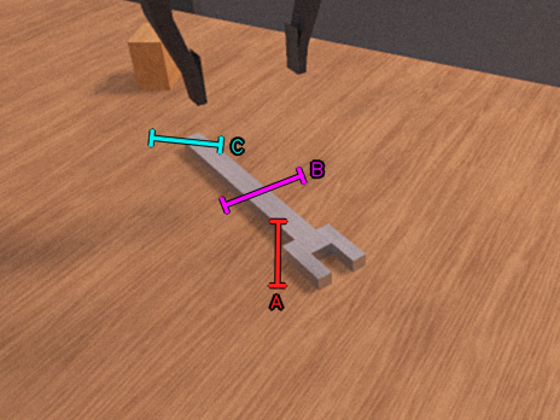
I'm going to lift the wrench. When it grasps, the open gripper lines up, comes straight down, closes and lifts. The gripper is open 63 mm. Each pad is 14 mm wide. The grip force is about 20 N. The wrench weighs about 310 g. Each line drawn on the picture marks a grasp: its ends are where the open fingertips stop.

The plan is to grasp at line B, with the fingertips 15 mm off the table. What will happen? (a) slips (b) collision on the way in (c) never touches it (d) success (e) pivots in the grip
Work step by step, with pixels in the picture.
Open fingertips: (224, 205) and (301, 175)
Way in: clear.
Between the pads: nothing. They close 5 mm short of it.
Answer: c
